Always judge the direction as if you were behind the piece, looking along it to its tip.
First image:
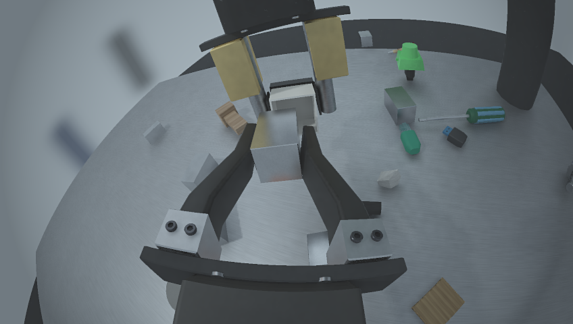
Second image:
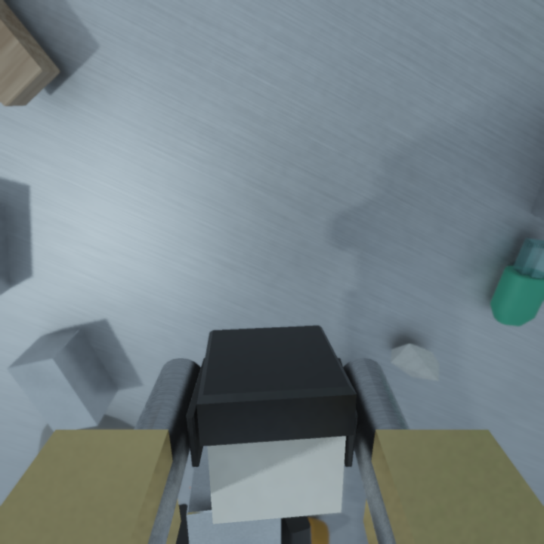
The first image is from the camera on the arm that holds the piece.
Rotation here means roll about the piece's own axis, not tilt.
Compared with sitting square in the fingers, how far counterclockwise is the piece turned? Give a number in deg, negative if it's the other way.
11.3
